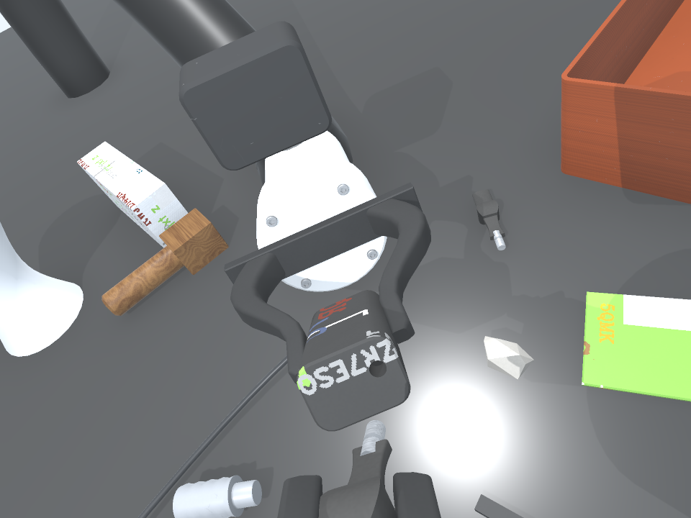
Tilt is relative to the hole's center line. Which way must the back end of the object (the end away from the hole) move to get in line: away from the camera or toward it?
Toward it

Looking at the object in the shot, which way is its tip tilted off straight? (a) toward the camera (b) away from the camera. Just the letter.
a

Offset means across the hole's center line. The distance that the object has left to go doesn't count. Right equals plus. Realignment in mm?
2 mm

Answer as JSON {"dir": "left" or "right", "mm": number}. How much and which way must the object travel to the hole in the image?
{"dir": "right", "mm": 2}

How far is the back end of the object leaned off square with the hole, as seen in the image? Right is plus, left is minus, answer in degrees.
-9°

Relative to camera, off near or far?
Far

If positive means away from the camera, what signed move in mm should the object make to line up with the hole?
-4 mm

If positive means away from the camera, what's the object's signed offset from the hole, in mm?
+4 mm
